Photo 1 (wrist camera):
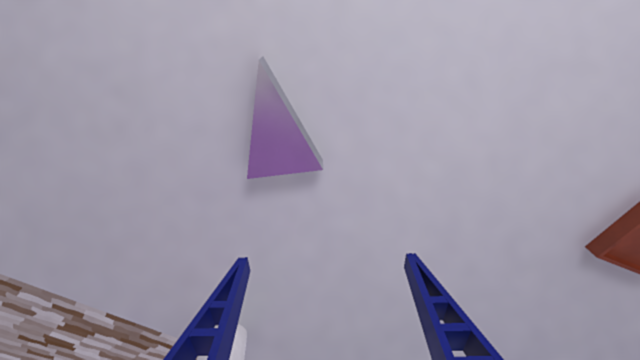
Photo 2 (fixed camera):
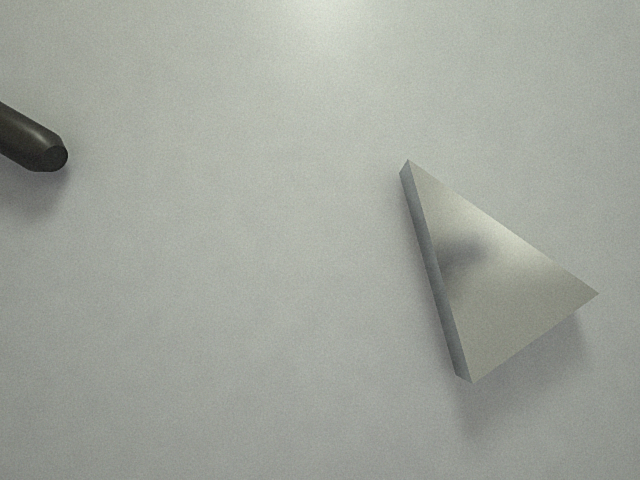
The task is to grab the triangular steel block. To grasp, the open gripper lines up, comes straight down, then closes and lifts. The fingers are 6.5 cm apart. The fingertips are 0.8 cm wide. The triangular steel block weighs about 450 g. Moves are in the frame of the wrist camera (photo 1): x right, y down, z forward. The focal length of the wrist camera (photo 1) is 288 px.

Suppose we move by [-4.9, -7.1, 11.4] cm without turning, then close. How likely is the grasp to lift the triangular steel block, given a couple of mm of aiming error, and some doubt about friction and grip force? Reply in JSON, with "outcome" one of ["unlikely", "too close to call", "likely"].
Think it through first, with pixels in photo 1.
Open fingertips: [222, 136] and [302, 133]
Their height above the table: 1.5 cm
Way in: a finger hits the triangular steel block at [305, 139].
Answer: {"outcome": "unlikely"}

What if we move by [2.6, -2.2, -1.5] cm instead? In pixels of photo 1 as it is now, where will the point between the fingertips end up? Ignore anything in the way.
[398, 213]

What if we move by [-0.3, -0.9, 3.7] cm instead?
[319, 225]

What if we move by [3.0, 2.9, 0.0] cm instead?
[399, 331]

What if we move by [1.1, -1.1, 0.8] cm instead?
[350, 233]

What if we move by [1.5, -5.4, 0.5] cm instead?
[361, 134]

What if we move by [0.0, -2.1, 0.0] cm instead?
[326, 211]
